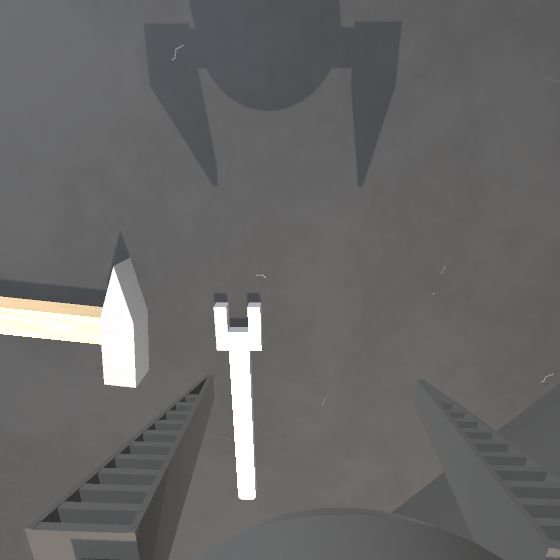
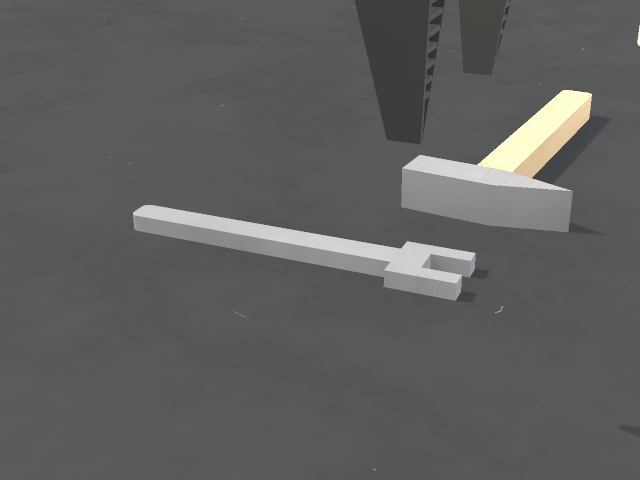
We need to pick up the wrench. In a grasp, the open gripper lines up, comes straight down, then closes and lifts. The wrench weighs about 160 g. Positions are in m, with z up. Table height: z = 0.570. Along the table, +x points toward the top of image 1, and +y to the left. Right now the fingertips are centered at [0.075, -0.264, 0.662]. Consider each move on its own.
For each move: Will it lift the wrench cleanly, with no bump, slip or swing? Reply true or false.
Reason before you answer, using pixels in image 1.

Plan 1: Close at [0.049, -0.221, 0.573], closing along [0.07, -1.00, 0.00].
Open fingertips: [182, 342] and [298, 337]
Their height above the table: 0.003 m
Way in: clear.
The fingers overlap it by 0.005 m from their tips.
Width at the pads: 0.030 m
Once gripped, the pads press on it head-on.
Weight: about 160 g
Center of mass: [242, 400], 0.048 m horizontally from the middle of where it's gripped
The pads can hold that.
Answer: true

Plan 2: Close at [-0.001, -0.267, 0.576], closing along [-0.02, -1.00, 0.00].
Open fingertips: [250, 403] and [362, 408]
Their height above the table: 0.006 m
Way in: a finger hits the wrench at [250, 398].
Answer: false

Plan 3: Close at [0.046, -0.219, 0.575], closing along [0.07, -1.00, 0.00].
Open fingertips: [180, 347] and [296, 341]
Their height above the table: 0.005 m
Way in: clear.
The fingers overlap it by 0.003 m from their tips.
Width at the pads: 0.029 m
Once gripped, the pads press on it head-on.
Weight: about 160 g
Center of mass: [242, 400], 0.046 m horizontally from the middle of where it's gripped
The pads can hold that.
Answer: true

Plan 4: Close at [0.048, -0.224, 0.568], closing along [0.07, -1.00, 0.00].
Open fingertips: [189, 340] and [302, 334]
Their height above the table: -0.002 m
Way in: a finger hits the table at [302, 328].
Answer: false

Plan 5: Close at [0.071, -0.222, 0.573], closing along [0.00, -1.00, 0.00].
Open fingertips: [181, 307] and [301, 309]
Their height above the table: 0.003 m
Way in: clear.
The fingers overlap it by 0.005 m from their tips.
Width at the pads: 0.029 m
Once gripped, the pads press on it head-on.
Weight: about 160 g
Center of mass: [242, 400], 0.071 m horizontally from the middle of where it's gripped
The pads can hold that.
Answer: true

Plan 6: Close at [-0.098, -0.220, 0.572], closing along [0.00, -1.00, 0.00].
Open fingertips: [198, 499] and [294, 503]
Their height above the table: 0.002 m
Way in: clear.
Between the pads: nothing. They close 0.004 m to the side of it.
Answer: false
